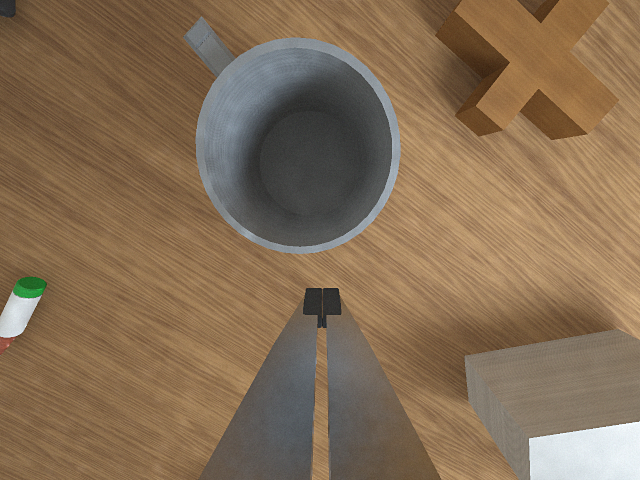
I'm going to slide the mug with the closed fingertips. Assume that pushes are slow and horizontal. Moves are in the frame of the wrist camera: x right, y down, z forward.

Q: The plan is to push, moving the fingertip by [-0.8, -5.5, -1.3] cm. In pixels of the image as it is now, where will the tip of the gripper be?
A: [309, 208]

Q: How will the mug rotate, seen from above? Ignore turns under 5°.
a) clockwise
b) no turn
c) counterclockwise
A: b

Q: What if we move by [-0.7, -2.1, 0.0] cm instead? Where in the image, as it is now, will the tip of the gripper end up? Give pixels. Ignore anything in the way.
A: [312, 262]

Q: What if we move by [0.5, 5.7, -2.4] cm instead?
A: [331, 398]

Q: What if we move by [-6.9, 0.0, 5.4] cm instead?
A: [243, 280]

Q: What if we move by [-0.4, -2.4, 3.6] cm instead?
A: [317, 253]

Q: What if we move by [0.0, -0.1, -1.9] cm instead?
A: [322, 298]

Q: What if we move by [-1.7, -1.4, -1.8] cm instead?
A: [294, 276]

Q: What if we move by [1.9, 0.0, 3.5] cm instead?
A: [344, 283]

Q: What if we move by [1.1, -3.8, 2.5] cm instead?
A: [336, 236]
